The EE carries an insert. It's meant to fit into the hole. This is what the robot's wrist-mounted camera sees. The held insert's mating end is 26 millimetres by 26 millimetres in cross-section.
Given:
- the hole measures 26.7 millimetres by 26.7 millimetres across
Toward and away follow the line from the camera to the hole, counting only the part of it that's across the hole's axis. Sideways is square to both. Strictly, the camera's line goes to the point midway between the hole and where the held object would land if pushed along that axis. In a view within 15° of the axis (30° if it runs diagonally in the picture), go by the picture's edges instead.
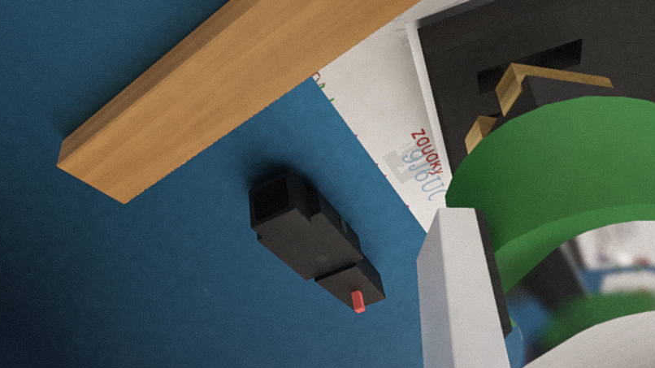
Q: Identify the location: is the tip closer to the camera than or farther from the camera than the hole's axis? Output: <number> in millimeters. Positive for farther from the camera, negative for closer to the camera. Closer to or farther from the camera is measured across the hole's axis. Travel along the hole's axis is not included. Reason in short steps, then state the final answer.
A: Tip at [530, 108], hole at [528, 92]
Gap along the axis ≈ 11.9 mm
Pushed straight in, it lands at [518, 79]
Its miss has a component of 15.8 px closer to the camera
Scale that way ≈ 2.45 px/mm
Offset = 15.8 / 2.45 = 6.4 mm
So: -6.4
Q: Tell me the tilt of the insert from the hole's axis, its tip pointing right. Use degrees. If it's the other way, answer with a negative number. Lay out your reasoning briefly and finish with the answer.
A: Tip at [530, 108]
50 mm back along its center line: [588, 267]
If it were straight, that would be at [595, 268]
The difference has a component of 5.7 px left
At about 5.37 px/mm, that's 5.7 / 5.37 = 1.1 mm
Its back end leans asin(1.1 / 50) = 1° that way, so its tip points right
So: +1
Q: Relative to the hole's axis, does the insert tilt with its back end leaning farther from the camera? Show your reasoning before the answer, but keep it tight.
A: If it were straight, the insert would be seen about 48° from end-on
It's seen about 46° from end-on
Its back end leans 48 - 46 = 2° closer to the camera, so its tip points farther from the camera
So: no
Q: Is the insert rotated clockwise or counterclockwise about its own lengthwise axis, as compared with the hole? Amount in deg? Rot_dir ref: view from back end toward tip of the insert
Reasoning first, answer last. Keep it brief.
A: Across its tip, its midline runs from [487, 101] to [572, 113]
Matched to the hole, that would run from [482, 120] to [581, 94]
So it's rolled about 32° clockwise
So: clockwise, 32°
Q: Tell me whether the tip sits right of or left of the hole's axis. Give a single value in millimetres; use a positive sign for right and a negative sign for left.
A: -1.1
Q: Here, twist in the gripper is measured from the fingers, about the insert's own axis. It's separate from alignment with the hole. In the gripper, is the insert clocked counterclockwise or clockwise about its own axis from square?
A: clockwise
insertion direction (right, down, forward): [-0.01, -0.84, 0.55]
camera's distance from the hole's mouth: 16.1 cm
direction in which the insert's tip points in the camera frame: [0.02, -0.83, 0.56]
